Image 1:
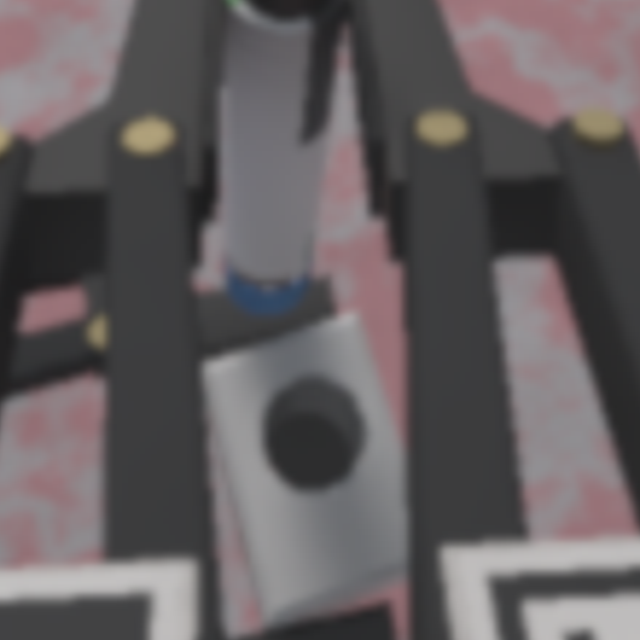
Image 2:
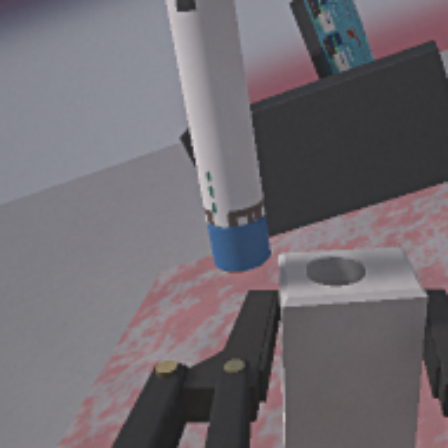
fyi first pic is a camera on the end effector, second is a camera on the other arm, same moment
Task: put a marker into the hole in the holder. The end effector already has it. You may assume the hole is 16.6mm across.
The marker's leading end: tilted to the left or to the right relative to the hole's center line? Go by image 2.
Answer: Right
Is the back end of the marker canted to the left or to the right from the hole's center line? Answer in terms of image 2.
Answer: Left
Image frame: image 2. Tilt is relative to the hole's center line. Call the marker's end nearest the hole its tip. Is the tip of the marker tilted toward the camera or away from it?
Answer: toward
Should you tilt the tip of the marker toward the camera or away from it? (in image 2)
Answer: away
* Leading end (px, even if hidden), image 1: (267, 271)
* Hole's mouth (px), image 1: (313, 433)
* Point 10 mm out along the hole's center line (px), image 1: (315, 423)
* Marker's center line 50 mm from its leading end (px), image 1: (275, 143)
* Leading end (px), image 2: (243, 260)
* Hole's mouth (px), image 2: (336, 269)
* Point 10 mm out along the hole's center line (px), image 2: (336, 237)
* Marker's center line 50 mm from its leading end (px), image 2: (212, 70)
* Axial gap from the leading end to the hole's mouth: 4 mm
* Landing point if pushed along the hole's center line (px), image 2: (244, 275)
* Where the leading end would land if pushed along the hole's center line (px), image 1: (266, 278)
